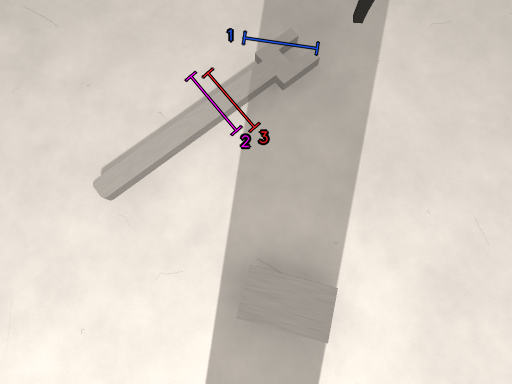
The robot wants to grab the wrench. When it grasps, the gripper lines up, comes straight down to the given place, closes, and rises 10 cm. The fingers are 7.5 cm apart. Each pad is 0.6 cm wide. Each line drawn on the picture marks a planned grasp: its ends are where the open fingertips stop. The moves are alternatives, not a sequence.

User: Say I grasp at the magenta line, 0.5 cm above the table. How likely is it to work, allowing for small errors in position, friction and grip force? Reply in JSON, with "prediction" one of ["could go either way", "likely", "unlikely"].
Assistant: {"prediction": "likely"}

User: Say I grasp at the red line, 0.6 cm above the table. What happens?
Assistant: It's held firmly, and lifts cleanly.
